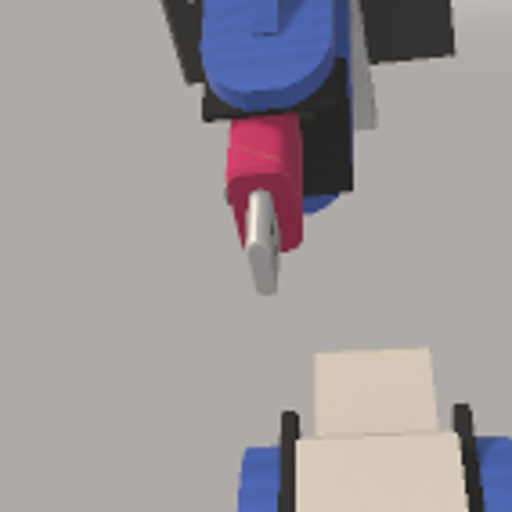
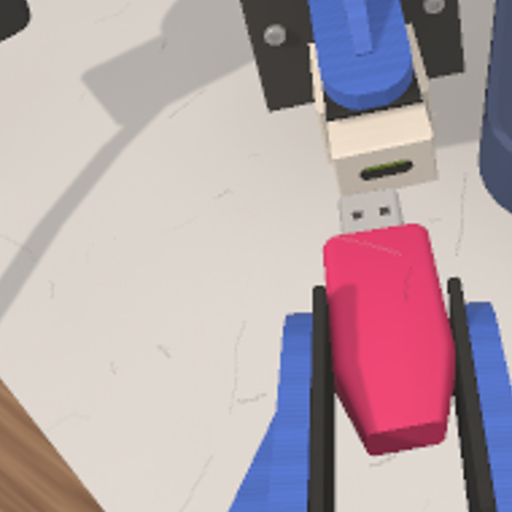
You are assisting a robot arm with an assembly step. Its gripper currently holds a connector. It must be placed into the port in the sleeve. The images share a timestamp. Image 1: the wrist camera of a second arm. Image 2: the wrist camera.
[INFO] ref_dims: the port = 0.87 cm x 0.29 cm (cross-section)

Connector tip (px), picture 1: (261, 271)
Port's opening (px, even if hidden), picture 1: (375, 402)
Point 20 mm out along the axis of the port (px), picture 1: (365, 222)
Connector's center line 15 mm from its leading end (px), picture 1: (267, 157)
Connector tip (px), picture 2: (367, 196)
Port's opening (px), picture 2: (386, 170)
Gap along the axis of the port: 12 mm
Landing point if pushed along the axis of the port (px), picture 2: (356, 125)
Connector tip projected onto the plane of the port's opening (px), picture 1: (255, 385)

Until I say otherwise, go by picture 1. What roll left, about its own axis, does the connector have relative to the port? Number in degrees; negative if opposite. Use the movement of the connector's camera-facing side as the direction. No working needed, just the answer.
4

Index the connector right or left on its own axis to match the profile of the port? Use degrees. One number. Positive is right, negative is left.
4

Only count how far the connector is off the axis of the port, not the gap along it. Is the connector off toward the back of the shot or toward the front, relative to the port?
Toward the front

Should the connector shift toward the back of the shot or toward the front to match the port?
Toward the back

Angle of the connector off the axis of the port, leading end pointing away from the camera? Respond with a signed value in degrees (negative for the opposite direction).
0

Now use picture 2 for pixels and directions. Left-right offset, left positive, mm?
3 mm

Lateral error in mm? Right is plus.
-3 mm
